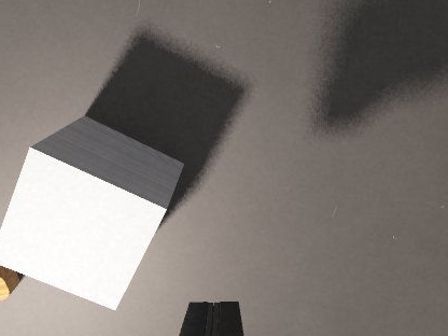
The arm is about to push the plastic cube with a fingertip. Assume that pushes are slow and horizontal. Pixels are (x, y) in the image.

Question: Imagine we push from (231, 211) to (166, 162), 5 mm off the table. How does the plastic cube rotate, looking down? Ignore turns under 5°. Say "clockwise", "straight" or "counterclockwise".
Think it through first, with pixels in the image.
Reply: In the image, it goes mostly left.
The center of mass is at (98, 206). Projected to the push's height, it's at (113, 187).
The push's line passes above the center of mass.
Pushing left, above the center of mass, turns it counterclockwise.
Answer: counterclockwise
